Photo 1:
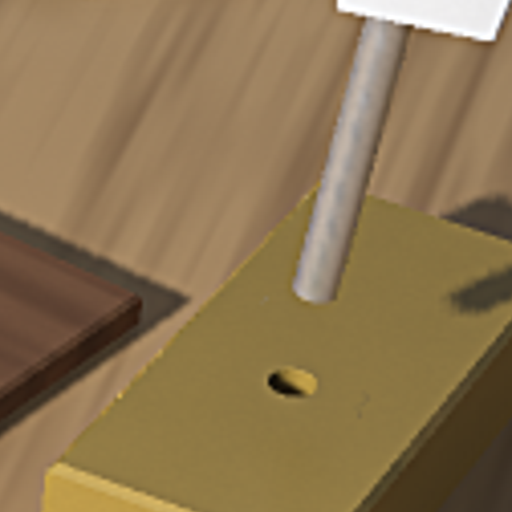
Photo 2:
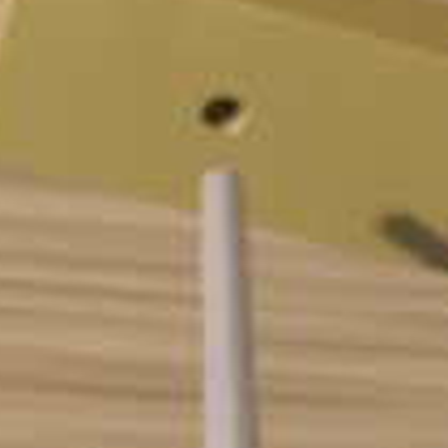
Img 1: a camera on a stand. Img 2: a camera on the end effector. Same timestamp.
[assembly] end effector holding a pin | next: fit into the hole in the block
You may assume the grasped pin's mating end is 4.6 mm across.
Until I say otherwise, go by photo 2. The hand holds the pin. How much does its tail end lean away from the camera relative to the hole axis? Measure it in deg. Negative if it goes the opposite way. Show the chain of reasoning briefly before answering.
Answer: If it were straight, the pin would be seen about 38° from end-on
It's seen about 44° from end-on
Its tail end leans 44 - 38 = 6° away from the camera, so its tip points toward the camera
Answer: 6
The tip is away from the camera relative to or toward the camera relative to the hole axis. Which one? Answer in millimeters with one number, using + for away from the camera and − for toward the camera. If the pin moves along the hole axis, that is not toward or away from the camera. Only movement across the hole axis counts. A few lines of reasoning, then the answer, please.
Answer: Photo 2: tip at (223, 182), hole at (223, 114)
Photo 1: tip at (314, 292), hole at (292, 382)
Let g be the gap along the axis, d the offset away from photo 2's camera, and s the offset to the right in photo 2
s ≈ 0.0 mm
In photo 2 it looks 7.1 mm out along the axis: 0.58 g + 0.82 d = 7.1
In photo 1 it looks 9.2 mm out along the axis: 0.83 g - 0.02 d + 0.55 s = 9.2
Solving: g = 11.1 mm, d = 0.8 mm
Answer: 0.8
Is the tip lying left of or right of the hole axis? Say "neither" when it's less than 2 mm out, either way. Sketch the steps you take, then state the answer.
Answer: Tip at (223, 182), hole at (223, 114)
Gap along the axis ≈ 11.0 mm
Pushed straight in, it lands at (223, 120)
Its miss has a component of 0.4 px left
Scale that way ≈ 8.85 px/mm
Offset = 0.4 / 8.85 = 0.0 mm
Answer: neither
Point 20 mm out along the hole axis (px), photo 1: (318, 214)
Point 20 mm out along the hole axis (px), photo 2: (224, 233)
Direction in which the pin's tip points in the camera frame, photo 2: [-0.04, -0.54, 0.84]
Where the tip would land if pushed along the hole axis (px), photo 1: (300, 384)
